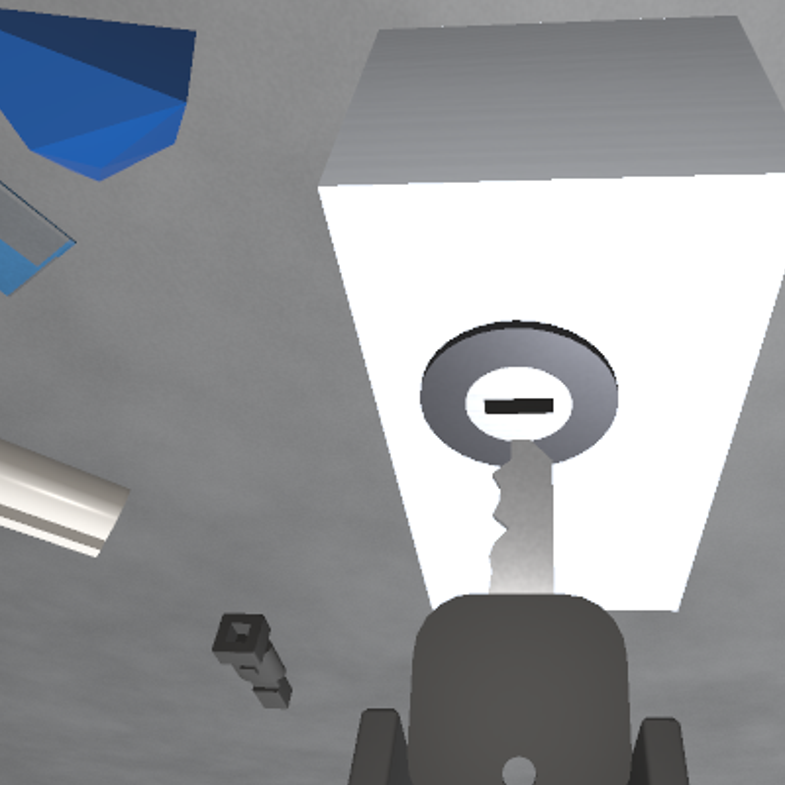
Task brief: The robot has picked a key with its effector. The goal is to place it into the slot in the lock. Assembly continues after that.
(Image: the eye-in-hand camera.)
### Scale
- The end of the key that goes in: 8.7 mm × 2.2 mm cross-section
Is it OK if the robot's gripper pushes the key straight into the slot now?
No. Tilt the key's back end 18.8° toward the viewer, pivoting on its leading end. Roll it 2.1° anticlockwise, as seen from its back end. Move the key 4.1 mm toward the viewer. Then slide it straight in.
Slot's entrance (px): (518, 406)
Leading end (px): (520, 442)
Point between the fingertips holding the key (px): (519, 747)
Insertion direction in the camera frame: [0.03, -0.78, 0.63]
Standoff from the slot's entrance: 3.1 mm
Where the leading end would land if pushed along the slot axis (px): (521, 426)
